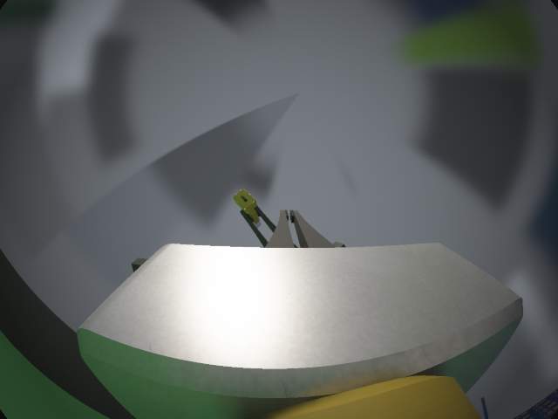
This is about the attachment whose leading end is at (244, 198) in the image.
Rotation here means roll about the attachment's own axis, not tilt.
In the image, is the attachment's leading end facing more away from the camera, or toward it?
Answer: Toward
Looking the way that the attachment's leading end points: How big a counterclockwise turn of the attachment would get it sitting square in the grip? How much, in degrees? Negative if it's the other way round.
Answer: 6
